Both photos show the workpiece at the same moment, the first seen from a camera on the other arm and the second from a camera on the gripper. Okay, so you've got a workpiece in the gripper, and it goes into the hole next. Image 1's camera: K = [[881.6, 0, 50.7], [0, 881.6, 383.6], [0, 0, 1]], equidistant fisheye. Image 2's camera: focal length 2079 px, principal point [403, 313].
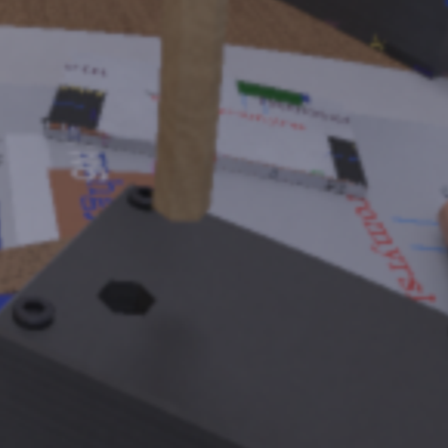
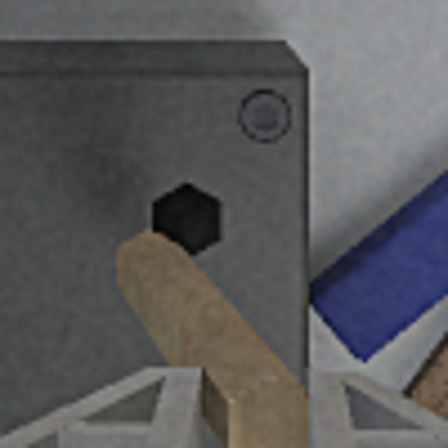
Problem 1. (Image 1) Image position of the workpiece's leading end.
[181, 208]

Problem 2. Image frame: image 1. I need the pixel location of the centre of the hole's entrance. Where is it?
[126, 297]

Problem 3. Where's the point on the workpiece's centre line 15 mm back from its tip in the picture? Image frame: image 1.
[188, 114]

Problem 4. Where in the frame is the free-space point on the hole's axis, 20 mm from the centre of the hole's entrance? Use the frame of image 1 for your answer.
[147, 190]

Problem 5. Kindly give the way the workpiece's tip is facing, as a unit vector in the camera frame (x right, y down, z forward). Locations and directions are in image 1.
[0.01, 0.76, 0.65]

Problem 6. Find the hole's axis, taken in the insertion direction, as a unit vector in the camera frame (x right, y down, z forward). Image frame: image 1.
[-0.10, 0.71, 0.69]

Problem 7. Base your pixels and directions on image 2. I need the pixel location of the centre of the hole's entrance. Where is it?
[187, 221]

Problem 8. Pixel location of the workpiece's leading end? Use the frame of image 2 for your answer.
[148, 264]

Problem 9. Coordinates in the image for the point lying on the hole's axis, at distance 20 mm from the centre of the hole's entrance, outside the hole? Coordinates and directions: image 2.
[193, 252]

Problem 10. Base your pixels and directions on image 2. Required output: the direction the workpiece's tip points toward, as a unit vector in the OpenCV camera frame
[-0.26, -0.21, 0.94]

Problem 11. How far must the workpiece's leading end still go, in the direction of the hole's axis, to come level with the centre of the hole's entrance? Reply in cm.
1.80 cm

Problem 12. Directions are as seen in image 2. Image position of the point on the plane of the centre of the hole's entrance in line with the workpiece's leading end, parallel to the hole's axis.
[146, 235]

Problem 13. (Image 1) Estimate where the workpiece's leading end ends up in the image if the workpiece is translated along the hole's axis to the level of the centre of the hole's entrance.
[159, 304]

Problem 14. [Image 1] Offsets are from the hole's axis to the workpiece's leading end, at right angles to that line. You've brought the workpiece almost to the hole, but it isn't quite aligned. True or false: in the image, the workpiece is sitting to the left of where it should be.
False

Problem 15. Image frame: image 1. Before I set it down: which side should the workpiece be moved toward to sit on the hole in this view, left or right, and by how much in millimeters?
Left, 5.3 millimeters

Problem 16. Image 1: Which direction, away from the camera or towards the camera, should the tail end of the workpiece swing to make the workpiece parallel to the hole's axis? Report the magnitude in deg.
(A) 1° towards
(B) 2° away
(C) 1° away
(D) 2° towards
D

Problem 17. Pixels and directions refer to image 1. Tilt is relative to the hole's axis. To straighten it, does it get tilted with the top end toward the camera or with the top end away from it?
Top toward

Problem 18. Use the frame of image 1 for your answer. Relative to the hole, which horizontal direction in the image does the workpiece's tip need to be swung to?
Left

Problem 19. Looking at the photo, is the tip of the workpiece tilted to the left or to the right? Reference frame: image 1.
To the right.

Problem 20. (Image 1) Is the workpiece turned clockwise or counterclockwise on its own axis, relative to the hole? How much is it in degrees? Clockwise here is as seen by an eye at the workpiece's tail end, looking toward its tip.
2° clockwise
